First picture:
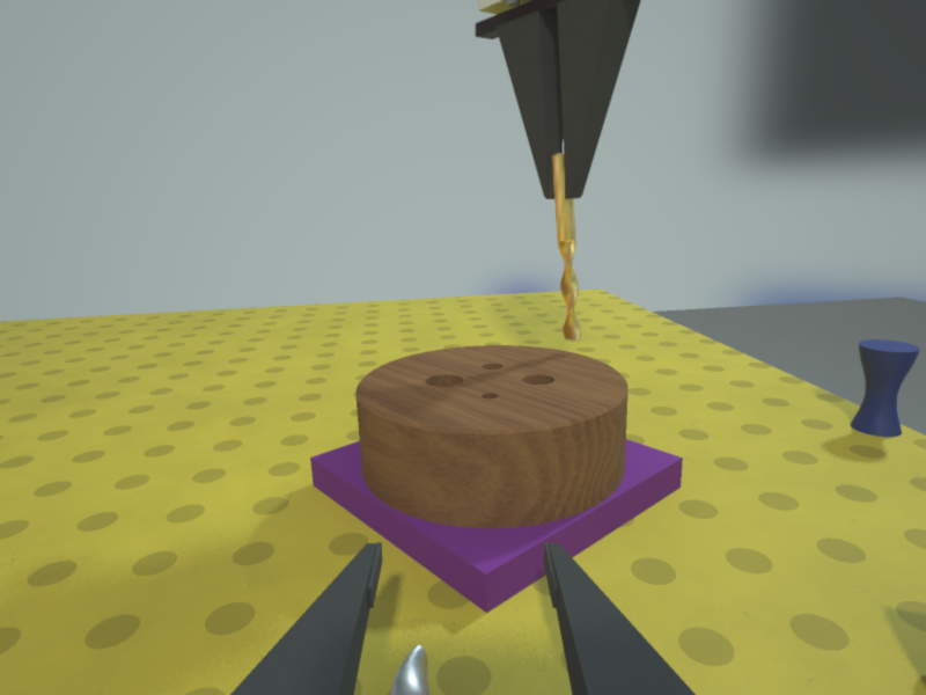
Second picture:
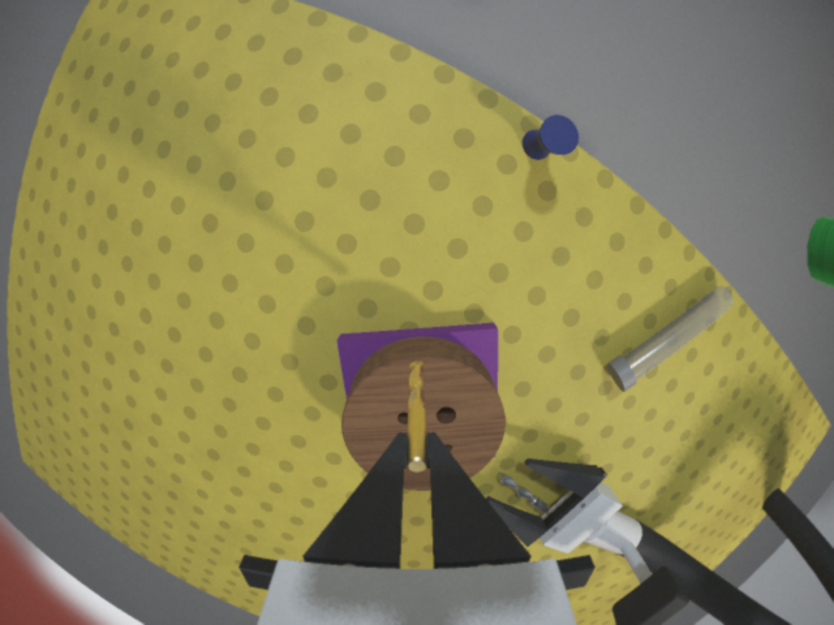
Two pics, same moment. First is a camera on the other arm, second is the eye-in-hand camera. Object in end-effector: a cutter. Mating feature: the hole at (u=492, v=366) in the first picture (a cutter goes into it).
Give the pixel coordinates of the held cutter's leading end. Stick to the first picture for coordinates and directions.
(572,338)
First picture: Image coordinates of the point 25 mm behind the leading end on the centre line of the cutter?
(569,284)
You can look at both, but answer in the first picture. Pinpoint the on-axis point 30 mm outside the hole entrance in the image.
(490,297)
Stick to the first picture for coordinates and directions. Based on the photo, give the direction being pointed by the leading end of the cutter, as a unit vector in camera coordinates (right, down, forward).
[0.11, 0.94, 0.31]
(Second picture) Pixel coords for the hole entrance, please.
(404,418)
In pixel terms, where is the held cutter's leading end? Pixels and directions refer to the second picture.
(416,364)
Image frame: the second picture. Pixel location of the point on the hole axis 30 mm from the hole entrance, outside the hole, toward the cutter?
(403,446)
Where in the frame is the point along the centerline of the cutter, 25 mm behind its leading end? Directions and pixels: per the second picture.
(416,388)
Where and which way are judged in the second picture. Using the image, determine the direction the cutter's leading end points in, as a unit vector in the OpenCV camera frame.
[0.00, -0.38, 0.93]
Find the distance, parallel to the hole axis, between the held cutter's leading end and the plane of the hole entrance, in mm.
6.7 mm
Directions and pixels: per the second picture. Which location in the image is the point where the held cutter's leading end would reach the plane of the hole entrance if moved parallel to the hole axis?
(416,359)
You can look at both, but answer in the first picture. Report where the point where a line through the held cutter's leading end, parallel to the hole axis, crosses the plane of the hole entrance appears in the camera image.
(572,352)
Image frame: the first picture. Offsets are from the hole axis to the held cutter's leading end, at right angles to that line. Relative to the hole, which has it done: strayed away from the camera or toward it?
away
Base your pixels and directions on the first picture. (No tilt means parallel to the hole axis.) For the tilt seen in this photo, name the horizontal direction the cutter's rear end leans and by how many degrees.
Left, 4°
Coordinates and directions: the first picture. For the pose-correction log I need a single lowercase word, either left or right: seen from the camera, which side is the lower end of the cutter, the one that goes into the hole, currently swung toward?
right
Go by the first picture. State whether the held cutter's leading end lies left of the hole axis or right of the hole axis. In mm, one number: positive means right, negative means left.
35.3
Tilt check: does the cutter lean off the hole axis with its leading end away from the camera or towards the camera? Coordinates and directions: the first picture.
Away
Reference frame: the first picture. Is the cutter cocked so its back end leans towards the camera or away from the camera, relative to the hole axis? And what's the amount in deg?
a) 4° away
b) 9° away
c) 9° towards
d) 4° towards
d
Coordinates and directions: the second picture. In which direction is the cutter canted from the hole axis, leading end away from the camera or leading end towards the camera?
Towards
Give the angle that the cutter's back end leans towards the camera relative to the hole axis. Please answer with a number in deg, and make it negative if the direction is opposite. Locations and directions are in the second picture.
-6
